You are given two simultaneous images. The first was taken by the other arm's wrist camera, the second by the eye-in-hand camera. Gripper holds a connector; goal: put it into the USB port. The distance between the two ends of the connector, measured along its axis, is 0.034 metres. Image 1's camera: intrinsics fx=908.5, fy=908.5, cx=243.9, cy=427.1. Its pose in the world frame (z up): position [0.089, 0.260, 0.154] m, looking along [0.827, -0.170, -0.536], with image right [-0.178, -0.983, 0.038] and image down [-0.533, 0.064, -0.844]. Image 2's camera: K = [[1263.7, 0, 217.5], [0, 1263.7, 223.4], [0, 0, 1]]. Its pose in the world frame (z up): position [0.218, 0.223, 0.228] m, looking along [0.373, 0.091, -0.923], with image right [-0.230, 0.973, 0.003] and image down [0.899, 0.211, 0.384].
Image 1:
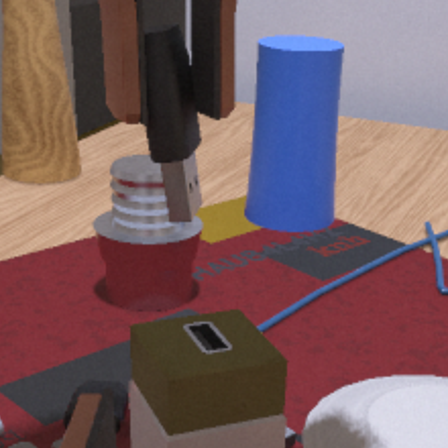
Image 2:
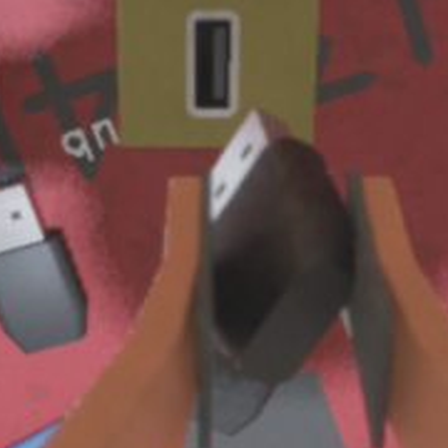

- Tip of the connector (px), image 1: (186, 213)
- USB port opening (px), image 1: (207, 337)
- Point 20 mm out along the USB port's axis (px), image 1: (209, 247)
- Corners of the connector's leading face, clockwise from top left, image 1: (181, 206), (202, 204), (192, 221), (169, 223)
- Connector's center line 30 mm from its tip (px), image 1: (161, 52)
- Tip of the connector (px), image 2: (243, 156)
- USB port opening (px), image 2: (212, 64)
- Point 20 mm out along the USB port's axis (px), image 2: (212, 110)
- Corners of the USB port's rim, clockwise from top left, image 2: (194, 18), (231, 18), (230, 109), (194, 109)
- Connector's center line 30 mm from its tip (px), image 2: (288, 301)
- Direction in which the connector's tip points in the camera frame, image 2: [-0.12, -0.49, 0.86]
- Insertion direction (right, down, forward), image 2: [0.00, -0.38, 0.92]
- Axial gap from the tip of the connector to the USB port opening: 26.2 mm
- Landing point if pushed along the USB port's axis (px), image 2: (239, 90)
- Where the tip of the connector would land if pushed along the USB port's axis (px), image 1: (186, 332)
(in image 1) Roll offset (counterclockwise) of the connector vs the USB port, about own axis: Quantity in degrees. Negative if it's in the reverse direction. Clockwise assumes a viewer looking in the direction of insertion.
-31
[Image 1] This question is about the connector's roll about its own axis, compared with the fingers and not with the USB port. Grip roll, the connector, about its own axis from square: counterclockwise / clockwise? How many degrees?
Clockwise, 32°
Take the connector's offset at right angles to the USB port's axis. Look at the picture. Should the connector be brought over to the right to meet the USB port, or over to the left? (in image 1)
right
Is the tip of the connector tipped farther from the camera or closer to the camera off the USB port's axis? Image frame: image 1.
Closer
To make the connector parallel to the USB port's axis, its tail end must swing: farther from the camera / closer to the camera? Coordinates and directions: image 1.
Closer
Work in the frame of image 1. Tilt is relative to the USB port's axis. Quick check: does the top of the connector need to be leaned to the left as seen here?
No.
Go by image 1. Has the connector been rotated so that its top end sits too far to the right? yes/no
no
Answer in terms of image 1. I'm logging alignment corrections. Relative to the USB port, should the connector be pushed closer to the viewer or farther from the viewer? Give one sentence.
It should be pushed closer to the viewer.
